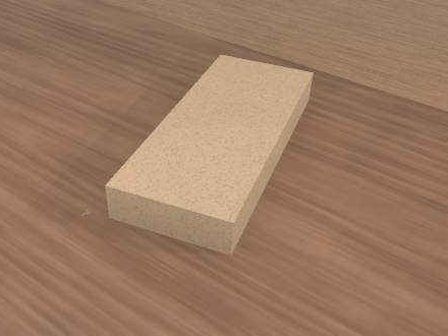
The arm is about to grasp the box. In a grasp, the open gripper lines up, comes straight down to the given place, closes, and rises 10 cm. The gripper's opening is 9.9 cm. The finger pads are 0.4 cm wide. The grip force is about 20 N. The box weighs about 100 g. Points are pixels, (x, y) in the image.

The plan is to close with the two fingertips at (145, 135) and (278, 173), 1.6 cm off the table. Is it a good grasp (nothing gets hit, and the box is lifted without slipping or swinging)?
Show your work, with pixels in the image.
Way in: clear.
The fingers overlap it by 1.0 cm from their tips.
Width at the pads: 8.0 cm
Once gripped, the pads press on it head-on.
Weight: about 100 g
Center of mass: (224, 135), 3.0 cm horizontally from the middle of where it's gripped
The pads can hold that.
Answer: Yes.
